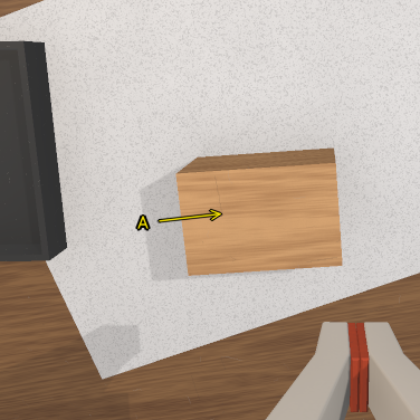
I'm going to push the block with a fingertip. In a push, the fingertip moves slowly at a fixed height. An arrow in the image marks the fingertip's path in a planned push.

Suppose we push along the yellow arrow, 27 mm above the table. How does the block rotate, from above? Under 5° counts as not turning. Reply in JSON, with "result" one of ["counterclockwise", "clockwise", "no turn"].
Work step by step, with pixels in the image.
The push goes from (159, 220) to (220, 213).
In the image, it goes mostly right.
The center of mass is at (265, 208).
The push's line passes through the center of mass.
Pushing right, through the center of mass, slides it with almost no turn.
Answer: {"result": "no turn"}
